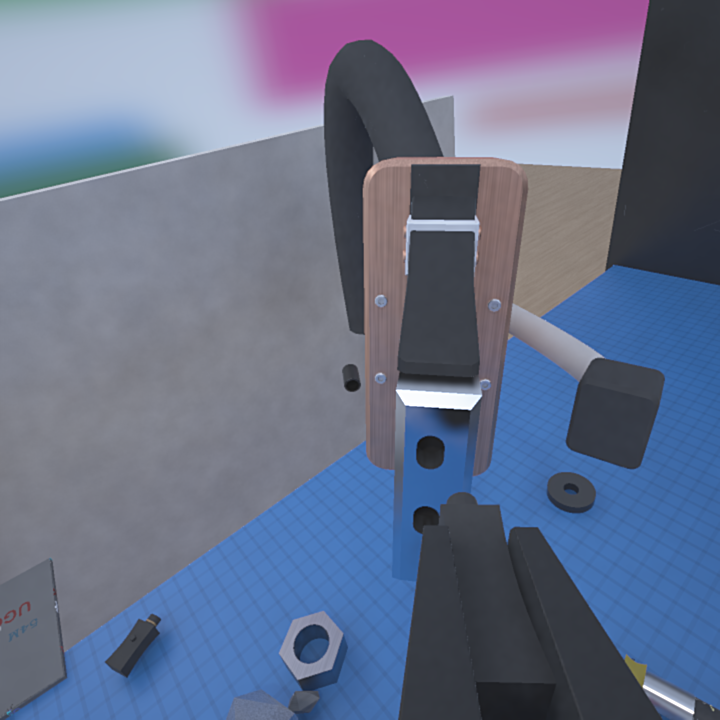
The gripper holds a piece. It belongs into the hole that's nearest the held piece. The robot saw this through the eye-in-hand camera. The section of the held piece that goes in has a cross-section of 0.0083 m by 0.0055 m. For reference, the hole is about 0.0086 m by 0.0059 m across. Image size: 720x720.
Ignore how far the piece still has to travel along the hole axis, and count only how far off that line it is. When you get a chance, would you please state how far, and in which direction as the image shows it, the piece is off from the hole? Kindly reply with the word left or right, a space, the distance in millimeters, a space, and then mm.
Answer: right 5.6 mm
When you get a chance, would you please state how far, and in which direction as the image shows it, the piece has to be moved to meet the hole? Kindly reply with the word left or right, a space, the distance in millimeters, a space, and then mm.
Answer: left 5.6 mm
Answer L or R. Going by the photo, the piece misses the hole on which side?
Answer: R
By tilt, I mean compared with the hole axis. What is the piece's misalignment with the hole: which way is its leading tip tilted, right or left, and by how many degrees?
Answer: Left, 7 degrees
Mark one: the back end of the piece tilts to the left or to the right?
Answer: right
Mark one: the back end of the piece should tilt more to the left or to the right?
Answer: left
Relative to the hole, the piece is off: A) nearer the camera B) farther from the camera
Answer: B
